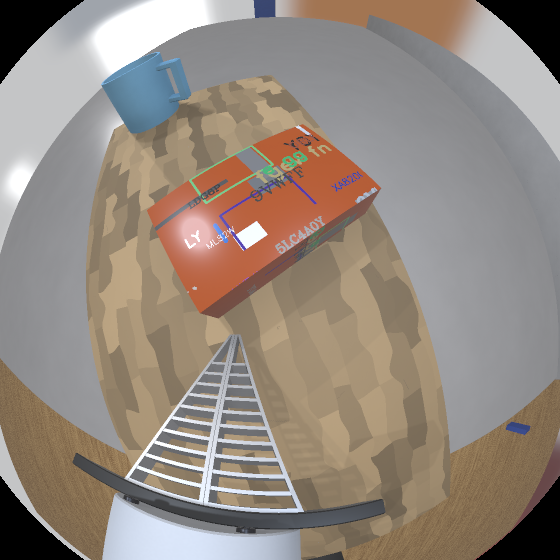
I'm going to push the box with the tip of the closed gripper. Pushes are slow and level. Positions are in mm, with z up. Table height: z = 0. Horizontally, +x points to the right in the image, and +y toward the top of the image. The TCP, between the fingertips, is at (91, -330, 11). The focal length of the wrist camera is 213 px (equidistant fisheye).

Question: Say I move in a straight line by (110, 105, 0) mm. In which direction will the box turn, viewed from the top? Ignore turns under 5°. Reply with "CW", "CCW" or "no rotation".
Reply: no rotation
